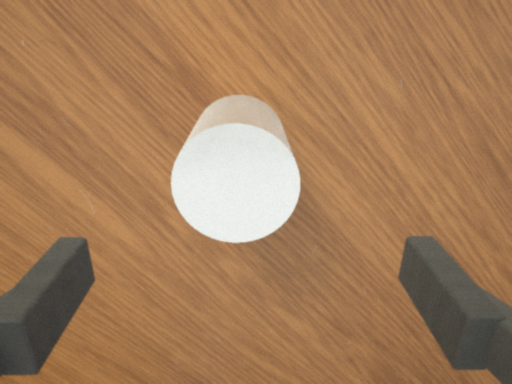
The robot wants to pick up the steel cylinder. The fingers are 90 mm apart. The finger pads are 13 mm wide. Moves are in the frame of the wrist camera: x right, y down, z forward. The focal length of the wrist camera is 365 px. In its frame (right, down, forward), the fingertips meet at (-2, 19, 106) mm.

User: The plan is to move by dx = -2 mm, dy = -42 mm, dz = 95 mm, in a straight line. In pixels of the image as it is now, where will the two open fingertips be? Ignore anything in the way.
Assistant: (165, 151) and (329, 152)

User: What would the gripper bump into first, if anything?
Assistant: Nothing

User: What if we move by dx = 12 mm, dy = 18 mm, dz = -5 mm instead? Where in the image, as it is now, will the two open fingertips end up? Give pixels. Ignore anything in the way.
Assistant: (127, 328) and (452, 325)

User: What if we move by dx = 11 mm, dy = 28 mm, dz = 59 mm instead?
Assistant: (176, 297) and (374, 295)

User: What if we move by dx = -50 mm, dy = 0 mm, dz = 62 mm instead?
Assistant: (44, 234) and (240, 233)

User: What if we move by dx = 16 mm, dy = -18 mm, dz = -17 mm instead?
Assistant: (127, 200) and (496, 199)

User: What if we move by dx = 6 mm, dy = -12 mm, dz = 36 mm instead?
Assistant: (150, 211) and (381, 211)

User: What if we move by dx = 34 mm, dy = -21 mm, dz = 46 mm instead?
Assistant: (222, 187) and (438, 187)

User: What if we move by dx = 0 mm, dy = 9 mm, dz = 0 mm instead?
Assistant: (92, 292) and (401, 290)
